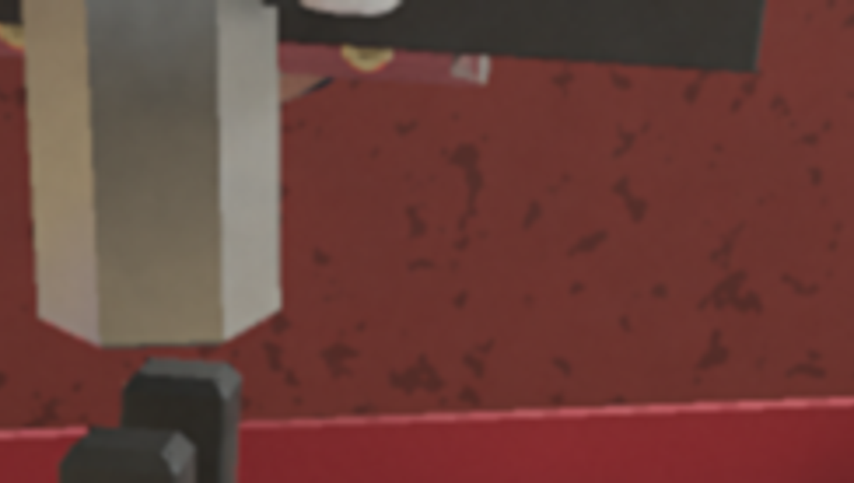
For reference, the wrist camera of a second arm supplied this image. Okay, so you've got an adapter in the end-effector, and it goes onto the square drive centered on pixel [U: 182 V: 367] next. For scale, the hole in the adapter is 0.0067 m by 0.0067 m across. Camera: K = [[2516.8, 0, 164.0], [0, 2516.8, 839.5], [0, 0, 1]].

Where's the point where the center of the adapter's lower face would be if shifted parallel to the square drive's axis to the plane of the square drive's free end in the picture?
(156, 394)

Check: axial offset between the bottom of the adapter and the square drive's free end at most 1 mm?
No

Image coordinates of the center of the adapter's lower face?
(159, 318)

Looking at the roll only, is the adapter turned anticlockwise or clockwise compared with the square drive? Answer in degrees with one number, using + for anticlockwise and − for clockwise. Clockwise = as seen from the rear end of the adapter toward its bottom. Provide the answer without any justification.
11

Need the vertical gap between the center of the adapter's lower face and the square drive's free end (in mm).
4 mm

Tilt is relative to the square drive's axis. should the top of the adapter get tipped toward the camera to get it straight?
no

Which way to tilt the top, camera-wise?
Away from the camera.

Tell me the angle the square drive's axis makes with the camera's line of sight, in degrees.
78°

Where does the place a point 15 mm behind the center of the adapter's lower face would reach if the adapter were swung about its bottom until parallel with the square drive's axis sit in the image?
(169, 34)

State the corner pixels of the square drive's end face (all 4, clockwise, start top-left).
(146, 356), (232, 362), (220, 380), (130, 373)

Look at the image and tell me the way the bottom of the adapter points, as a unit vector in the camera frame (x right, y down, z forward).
[0.03, 0.88, 0.47]

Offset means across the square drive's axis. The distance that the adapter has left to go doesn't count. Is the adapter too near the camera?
Yes

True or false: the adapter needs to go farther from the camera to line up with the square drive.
True

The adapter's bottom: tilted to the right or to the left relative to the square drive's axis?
Right

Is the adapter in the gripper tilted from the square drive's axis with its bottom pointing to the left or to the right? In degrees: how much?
Right, 4°
